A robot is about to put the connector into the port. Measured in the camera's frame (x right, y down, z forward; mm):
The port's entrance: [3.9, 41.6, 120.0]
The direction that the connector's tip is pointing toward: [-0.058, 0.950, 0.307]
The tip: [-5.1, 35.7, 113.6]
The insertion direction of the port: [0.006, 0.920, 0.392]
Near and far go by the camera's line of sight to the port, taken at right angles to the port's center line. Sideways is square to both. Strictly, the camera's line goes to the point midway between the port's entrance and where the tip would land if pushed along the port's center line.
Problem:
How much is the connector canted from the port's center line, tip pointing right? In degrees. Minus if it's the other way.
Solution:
-3.7

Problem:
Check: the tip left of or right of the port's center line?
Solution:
Left

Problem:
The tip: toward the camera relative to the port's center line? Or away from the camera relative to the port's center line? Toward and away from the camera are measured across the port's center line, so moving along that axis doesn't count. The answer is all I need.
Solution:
Toward

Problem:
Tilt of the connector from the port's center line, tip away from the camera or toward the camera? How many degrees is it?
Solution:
Toward, 5.1 deg
